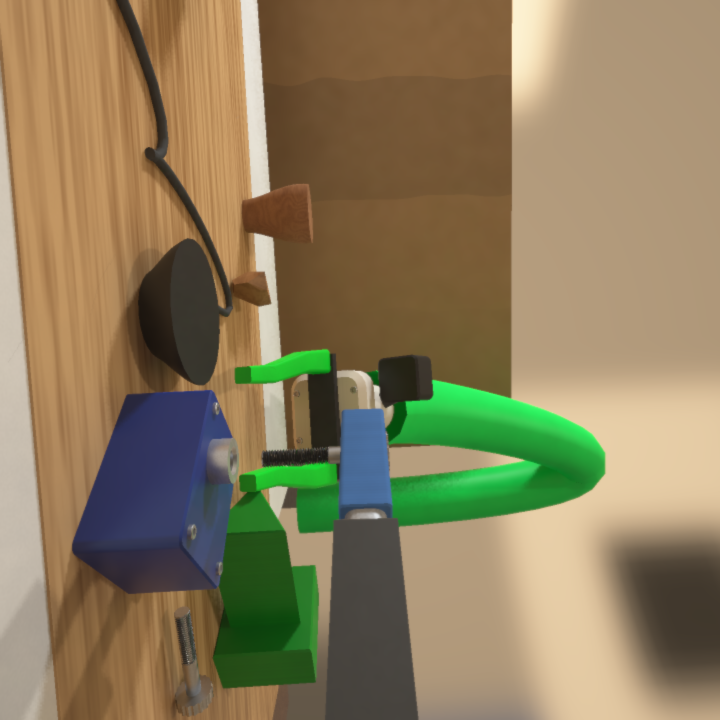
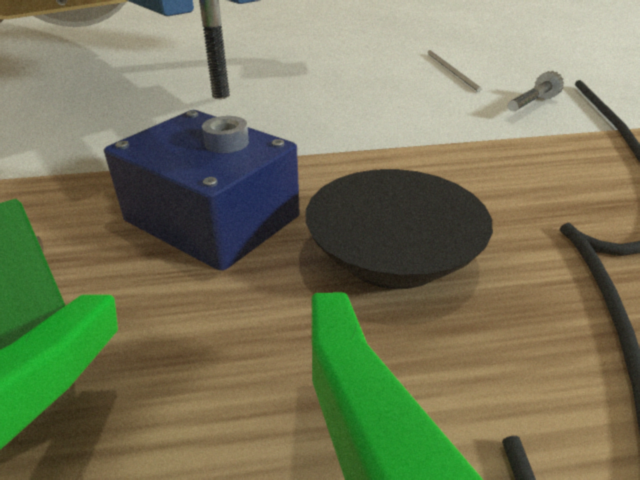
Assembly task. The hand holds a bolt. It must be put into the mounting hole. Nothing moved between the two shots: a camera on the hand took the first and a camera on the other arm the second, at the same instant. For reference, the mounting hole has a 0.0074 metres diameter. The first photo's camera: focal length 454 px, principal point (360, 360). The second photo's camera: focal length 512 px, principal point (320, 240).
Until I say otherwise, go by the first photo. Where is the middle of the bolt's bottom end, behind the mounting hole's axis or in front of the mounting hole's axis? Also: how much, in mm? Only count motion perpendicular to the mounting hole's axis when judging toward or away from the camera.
0 mm

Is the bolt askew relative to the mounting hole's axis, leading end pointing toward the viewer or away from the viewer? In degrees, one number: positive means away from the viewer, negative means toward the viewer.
0
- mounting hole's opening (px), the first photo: (233, 460)
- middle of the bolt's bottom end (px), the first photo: (262, 459)
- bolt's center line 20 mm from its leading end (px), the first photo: (321, 455)
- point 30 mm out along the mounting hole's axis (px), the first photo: (322, 456)
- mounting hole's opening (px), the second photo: (224, 124)
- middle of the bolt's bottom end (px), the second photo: (221, 96)
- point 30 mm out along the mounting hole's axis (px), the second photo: (212, 32)
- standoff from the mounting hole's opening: 10 mm
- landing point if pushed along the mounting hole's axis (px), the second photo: (224, 124)
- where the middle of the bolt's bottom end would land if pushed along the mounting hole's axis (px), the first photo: (233, 460)
